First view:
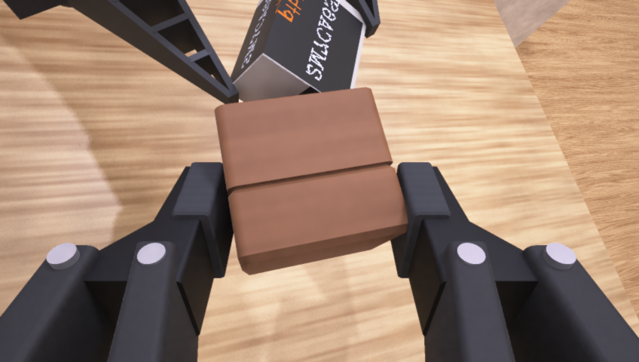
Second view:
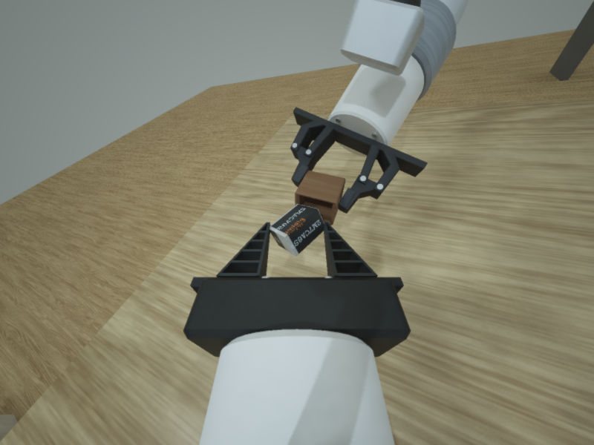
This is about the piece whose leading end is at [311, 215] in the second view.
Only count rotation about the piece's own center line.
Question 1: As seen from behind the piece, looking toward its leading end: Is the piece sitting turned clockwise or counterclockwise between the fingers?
Counterclockwise
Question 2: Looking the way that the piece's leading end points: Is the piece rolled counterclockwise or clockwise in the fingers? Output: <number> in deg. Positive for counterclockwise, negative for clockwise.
35
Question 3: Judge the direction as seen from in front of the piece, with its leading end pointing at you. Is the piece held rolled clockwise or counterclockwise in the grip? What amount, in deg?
Clockwise, 35°
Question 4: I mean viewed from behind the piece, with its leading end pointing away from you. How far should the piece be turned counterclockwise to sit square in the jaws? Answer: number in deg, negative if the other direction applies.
-35
